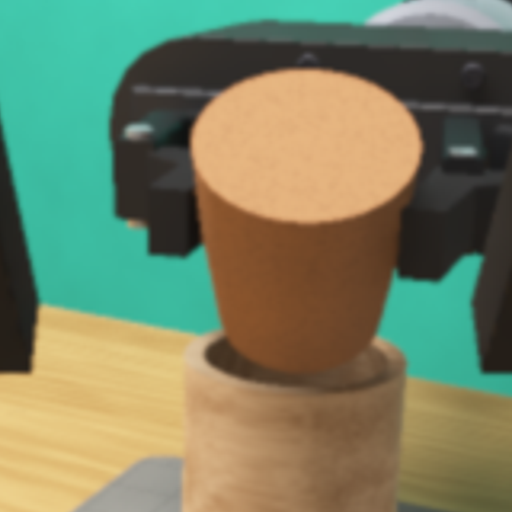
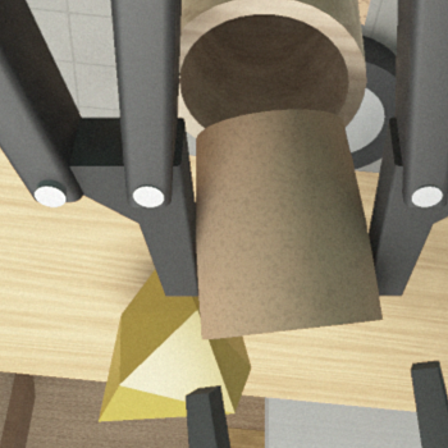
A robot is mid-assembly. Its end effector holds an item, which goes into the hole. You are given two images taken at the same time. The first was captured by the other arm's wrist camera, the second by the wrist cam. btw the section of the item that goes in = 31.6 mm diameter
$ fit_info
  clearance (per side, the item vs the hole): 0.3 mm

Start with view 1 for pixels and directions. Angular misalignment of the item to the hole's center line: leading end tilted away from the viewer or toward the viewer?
Away

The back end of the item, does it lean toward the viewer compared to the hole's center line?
Yes

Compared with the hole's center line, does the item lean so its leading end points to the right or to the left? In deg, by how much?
0°

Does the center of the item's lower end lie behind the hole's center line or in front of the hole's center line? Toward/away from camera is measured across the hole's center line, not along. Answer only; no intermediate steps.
In front

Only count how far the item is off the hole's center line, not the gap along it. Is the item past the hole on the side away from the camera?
No
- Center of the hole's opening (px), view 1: [295, 355]
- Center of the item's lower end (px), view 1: [300, 309]
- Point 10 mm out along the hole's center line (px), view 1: [297, 300]
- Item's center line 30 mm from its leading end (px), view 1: [304, 177]
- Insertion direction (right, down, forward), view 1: [-0.02, 0.94, 0.34]
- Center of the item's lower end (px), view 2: [270, 132]
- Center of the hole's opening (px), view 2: [264, 87]
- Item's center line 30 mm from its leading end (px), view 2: [287, 292]
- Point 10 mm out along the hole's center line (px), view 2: [264, 124]
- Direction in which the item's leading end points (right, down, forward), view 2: [-0.11, -0.99, 0.05]
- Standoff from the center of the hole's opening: 9.3 mm
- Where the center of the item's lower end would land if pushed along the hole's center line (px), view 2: [270, 99]
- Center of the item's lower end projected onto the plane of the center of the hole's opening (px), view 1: [297, 361]
